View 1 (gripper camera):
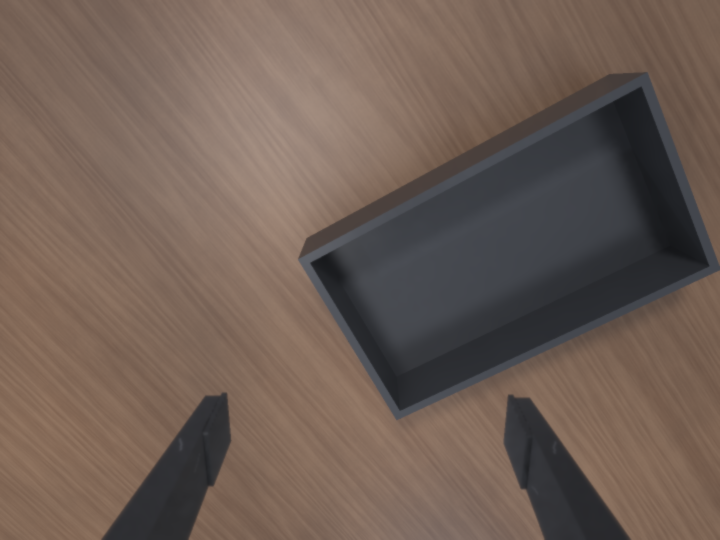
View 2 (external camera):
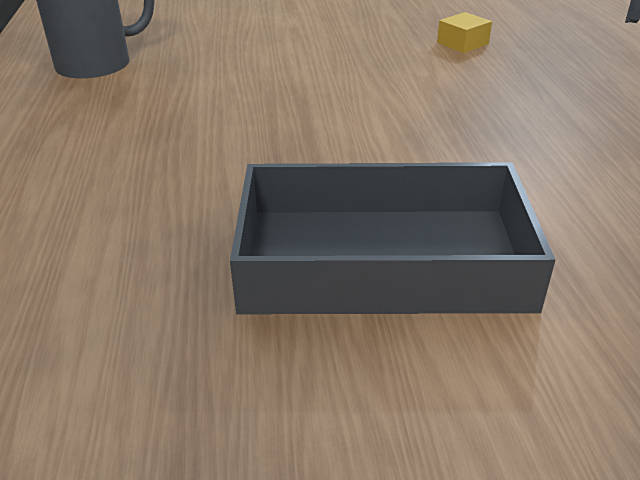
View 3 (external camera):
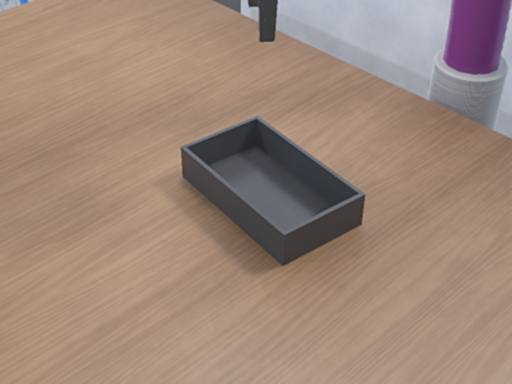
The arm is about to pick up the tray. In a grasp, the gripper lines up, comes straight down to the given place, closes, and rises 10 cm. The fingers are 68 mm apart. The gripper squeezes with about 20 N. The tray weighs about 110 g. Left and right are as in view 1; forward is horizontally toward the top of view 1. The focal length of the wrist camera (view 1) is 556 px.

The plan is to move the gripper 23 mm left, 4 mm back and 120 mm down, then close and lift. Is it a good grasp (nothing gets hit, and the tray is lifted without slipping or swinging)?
No
